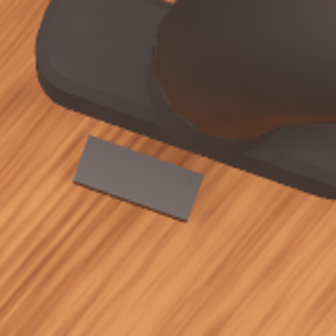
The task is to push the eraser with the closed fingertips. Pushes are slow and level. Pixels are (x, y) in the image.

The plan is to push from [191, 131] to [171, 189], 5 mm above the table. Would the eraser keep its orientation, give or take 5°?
No.
